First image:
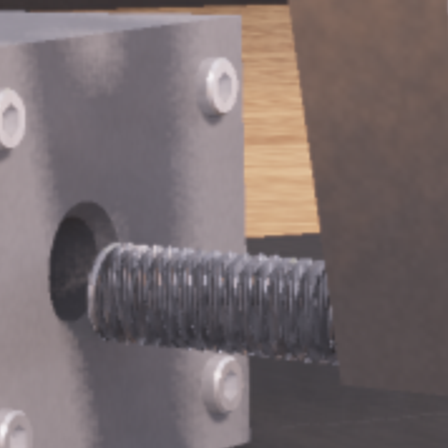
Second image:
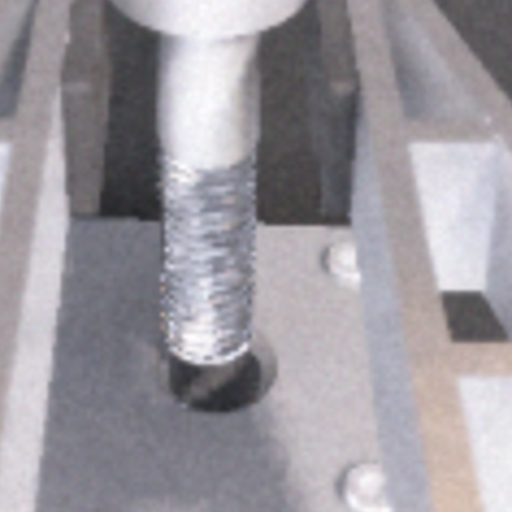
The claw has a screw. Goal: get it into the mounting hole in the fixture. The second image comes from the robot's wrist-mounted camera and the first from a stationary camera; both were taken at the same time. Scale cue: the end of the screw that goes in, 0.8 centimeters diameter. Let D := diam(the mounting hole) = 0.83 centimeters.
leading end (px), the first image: (109,291)
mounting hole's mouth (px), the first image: (85,270)
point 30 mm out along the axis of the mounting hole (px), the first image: (432,288)
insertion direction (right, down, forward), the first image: [-0.81, -0.01, 0.58]
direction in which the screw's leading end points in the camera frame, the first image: [-0.83, -0.05, 0.56]
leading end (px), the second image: (208,333)
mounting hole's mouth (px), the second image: (214,363)
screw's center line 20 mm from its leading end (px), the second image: (208,146)
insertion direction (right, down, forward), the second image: [-0.03, 0.86, 0.52]
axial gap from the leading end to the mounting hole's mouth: 2 mm
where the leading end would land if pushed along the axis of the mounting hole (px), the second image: (207,347)
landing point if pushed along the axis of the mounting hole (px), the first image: (89,290)
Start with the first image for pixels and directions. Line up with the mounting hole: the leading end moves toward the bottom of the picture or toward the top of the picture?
up
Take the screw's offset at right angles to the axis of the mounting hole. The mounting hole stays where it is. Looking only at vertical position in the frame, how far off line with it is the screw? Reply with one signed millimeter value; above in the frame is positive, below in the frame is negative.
-2 mm
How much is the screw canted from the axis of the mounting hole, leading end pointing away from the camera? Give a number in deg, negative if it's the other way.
-2
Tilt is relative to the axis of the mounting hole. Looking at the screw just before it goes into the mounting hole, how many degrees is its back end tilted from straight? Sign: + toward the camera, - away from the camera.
-2°
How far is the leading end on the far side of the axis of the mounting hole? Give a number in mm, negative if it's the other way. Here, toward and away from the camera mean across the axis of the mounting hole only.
1
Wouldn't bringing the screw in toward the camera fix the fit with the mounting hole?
Yes
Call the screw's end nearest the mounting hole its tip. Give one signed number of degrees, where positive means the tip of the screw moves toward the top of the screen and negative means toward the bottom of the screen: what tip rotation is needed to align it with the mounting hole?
-2
